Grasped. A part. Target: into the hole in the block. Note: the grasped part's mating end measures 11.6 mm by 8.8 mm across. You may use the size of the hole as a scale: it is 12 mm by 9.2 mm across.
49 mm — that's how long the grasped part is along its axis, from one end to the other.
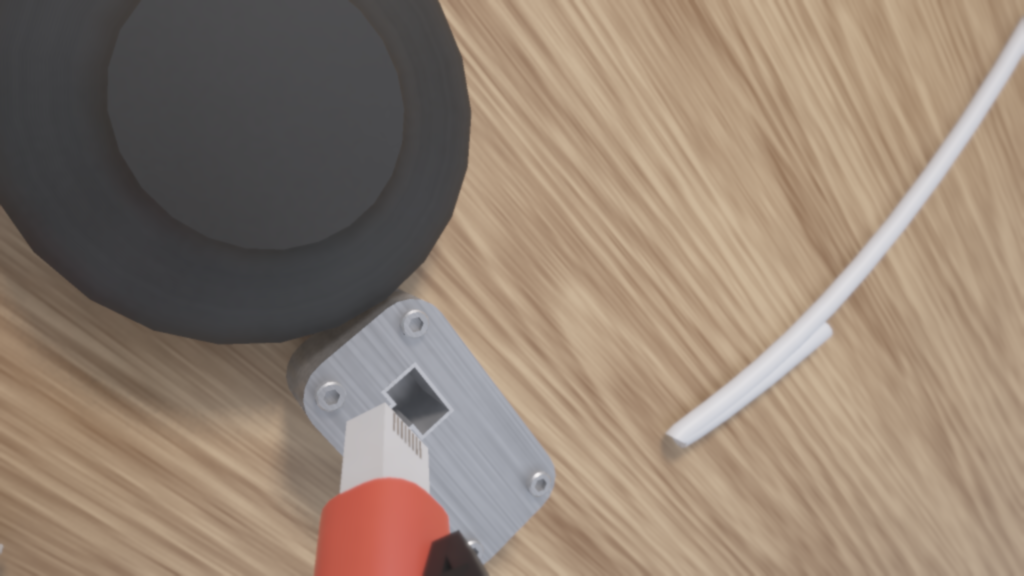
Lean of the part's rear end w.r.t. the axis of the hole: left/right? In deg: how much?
Left, 18°

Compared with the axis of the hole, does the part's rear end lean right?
No

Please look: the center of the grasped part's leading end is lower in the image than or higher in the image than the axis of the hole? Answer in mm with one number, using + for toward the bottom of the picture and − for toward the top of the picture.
-5.0

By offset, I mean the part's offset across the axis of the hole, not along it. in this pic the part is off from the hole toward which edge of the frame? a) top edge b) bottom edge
a

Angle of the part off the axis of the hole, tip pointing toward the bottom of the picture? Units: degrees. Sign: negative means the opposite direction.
-25

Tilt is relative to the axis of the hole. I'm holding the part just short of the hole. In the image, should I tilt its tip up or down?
Down

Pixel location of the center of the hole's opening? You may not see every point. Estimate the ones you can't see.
(418, 401)

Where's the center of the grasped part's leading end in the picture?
(388, 434)

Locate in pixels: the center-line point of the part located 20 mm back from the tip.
(385, 550)

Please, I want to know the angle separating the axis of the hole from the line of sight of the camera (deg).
27°

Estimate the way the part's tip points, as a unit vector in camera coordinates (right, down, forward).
[-0.13, -0.56, 0.82]

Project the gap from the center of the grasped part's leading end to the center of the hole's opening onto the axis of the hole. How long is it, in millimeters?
25.9 mm
